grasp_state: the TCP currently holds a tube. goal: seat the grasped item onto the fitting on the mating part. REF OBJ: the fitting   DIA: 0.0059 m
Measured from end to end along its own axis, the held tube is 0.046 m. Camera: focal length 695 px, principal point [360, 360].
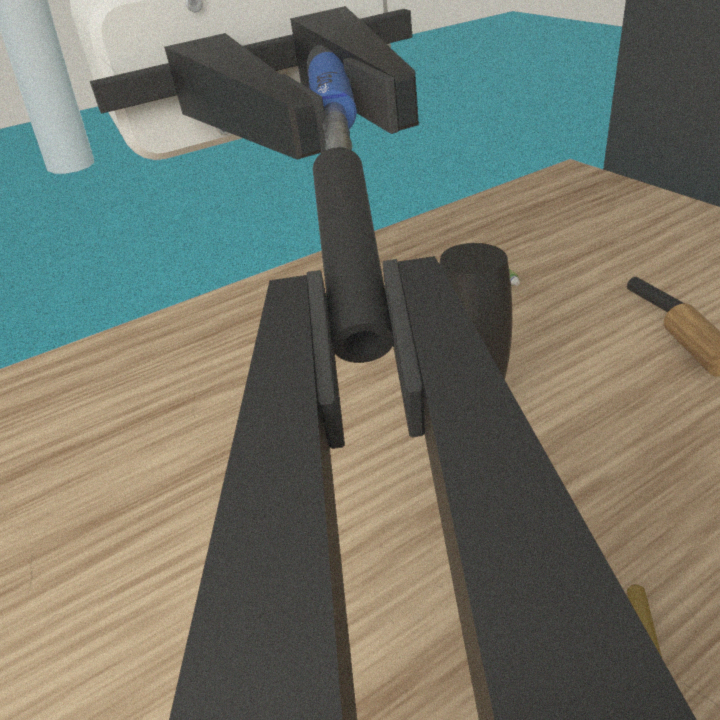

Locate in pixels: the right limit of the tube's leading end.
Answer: [362, 164]

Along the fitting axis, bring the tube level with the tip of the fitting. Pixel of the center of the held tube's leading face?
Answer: [335, 153]

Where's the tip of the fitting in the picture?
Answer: [340, 157]

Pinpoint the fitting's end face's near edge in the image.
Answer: [339, 146]

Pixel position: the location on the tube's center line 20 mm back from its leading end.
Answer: [347, 234]

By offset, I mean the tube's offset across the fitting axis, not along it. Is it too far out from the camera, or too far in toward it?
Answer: Too far in toward the camera, 0.9 mm.

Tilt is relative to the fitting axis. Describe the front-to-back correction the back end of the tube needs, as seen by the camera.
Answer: Leaning toward the camera

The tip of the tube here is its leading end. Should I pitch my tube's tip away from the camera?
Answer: Yes.

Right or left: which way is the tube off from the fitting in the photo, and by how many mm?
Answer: Left, 0.9 mm

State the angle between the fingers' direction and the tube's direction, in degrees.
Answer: 0

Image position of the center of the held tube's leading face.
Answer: [337, 167]

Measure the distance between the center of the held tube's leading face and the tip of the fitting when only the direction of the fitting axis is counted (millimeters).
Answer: 7.7

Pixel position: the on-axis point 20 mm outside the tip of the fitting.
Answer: [346, 196]

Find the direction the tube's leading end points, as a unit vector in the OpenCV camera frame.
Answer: [-0.11, -0.79, 0.61]
